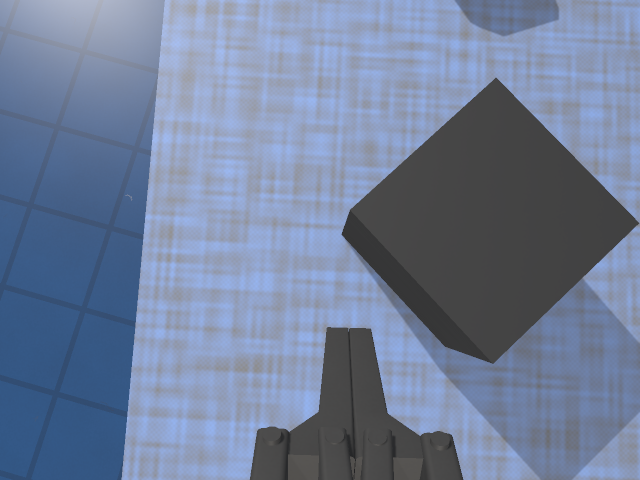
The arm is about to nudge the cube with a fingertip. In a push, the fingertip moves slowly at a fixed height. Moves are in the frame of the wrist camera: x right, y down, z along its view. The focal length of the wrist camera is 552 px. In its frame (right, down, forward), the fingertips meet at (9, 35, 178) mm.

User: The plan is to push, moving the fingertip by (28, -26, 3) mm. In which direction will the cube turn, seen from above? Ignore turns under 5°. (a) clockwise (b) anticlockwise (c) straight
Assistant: c
